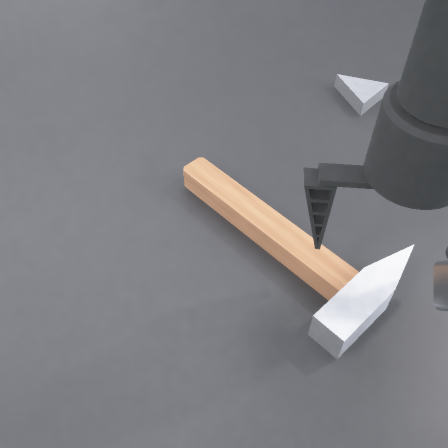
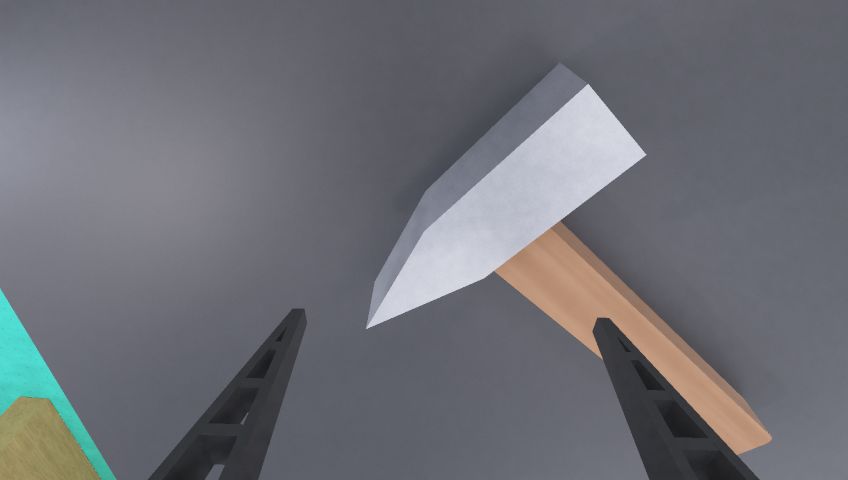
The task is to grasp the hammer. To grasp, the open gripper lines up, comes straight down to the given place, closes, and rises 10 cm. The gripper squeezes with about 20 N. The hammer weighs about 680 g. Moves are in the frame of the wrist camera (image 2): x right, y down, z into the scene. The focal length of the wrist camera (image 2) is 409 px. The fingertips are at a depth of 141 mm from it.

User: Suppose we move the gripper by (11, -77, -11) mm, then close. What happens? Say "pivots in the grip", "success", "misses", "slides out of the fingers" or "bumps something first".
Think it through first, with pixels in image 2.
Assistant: Open fingertips: (331, 81) and (644, 90)
Their height above the table: 9 mm
Way in: clear.
The fingers overlap it by 20 mm from their tips.
They meet a corner or a slope.
That's too steep for friction to hold.
Answer: slides out of the fingers

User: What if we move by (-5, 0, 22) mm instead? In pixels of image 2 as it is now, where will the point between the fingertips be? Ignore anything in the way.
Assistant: (435, 309)

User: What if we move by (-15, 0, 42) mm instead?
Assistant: (410, 301)

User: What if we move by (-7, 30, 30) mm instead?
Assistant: (429, 377)

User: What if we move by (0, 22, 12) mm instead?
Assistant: (448, 371)

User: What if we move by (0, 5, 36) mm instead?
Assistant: (445, 315)

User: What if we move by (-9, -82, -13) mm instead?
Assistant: (425, 68)
